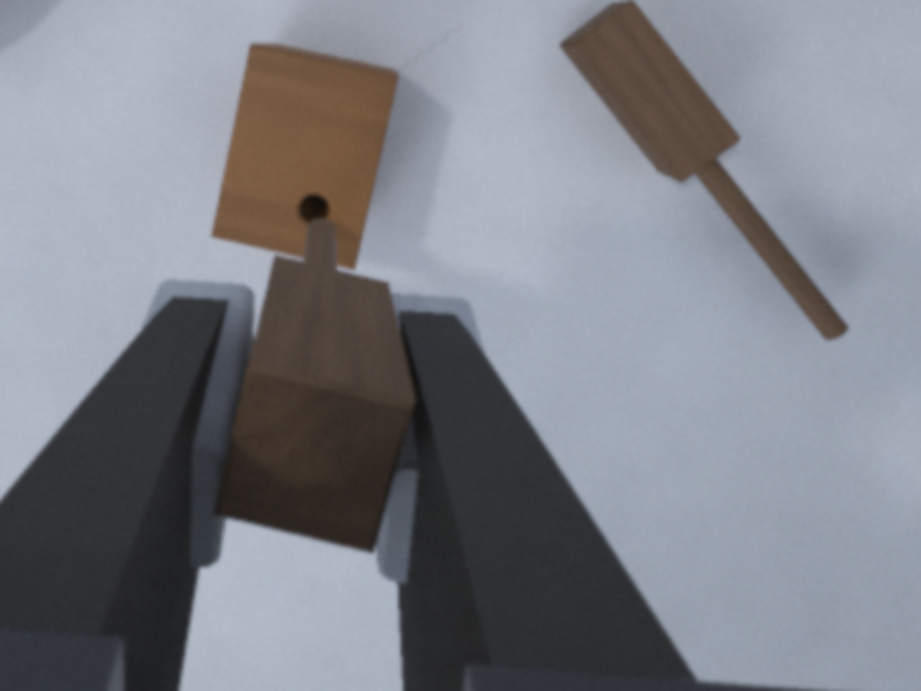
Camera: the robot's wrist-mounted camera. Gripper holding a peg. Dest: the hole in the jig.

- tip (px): (321, 232)
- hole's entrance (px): (314, 209)
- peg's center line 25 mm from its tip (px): (319, 282)
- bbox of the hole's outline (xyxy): [298, 194, 329, 224]
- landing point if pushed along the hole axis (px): (323, 226)
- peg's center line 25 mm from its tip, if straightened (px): (307, 276)

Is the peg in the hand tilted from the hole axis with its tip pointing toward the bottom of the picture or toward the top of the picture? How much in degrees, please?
1.4 degrees up

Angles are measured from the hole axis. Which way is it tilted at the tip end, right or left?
left

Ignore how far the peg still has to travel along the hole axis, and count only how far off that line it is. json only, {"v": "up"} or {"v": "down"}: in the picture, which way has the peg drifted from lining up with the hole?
{"v": "down"}

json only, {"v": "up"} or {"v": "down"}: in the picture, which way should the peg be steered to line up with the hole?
{"v": "up"}
